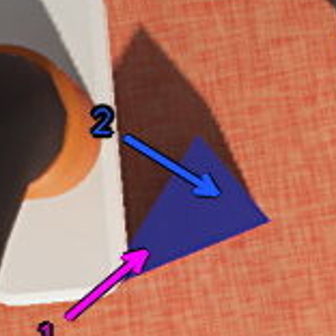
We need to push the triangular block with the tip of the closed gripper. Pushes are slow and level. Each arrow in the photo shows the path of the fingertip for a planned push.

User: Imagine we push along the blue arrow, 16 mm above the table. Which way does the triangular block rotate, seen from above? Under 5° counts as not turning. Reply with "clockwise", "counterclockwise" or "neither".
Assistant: clockwise
